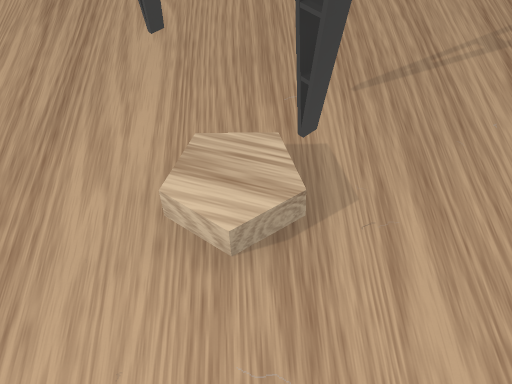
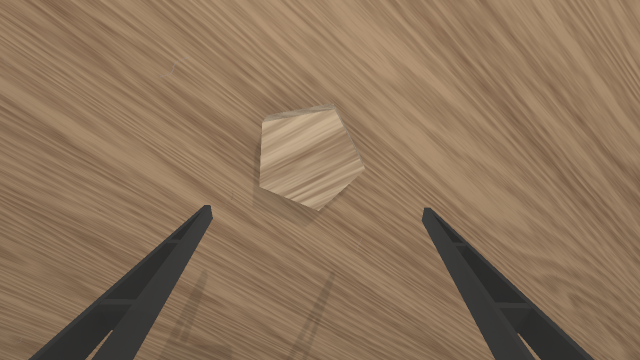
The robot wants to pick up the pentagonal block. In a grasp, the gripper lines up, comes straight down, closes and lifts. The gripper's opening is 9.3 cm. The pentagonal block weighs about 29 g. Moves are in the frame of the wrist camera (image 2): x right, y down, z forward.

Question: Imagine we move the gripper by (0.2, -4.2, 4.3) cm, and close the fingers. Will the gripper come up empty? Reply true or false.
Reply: false
